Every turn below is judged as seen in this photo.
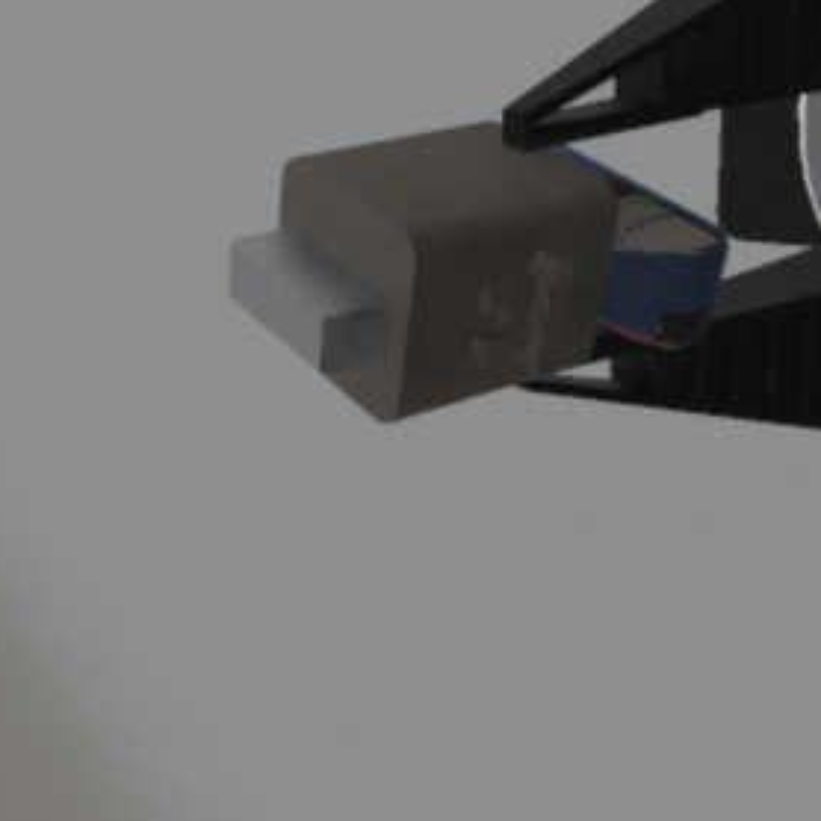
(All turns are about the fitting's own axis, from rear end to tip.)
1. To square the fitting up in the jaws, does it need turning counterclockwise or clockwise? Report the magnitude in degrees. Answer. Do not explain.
counterclockwise, 13°
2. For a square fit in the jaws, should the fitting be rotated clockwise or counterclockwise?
counterclockwise
